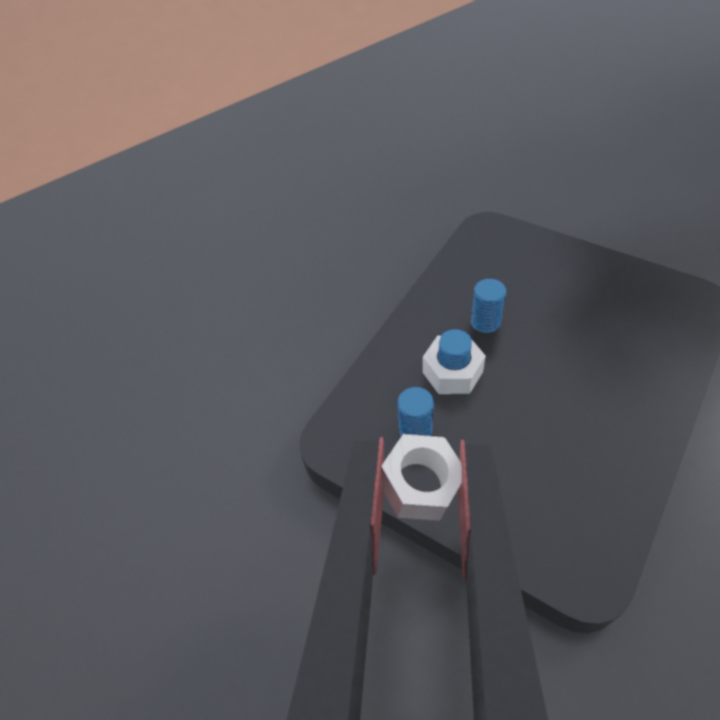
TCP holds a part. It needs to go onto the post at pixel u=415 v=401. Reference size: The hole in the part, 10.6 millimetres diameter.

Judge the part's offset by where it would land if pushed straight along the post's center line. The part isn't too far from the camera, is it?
No, it isn't.
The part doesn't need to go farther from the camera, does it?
Yes, it does.
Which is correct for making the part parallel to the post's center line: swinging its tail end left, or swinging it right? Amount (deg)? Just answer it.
Left, 9 degrees
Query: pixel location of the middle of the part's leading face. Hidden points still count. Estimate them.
(418, 485)
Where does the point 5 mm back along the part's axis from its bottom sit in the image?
(421, 476)
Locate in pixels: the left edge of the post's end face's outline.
(398, 401)
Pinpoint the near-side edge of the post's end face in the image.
(415, 416)
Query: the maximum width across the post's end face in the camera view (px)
35 px
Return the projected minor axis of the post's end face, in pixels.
29 px
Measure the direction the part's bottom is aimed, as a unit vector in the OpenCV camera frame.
[-0.08, 0.58, 0.81]
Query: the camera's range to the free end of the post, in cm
16.1 cm
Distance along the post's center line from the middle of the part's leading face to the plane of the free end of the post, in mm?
11.5 mm
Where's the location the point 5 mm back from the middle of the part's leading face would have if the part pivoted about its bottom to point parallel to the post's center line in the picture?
(418, 475)
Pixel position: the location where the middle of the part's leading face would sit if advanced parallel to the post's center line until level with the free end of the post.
(417, 505)
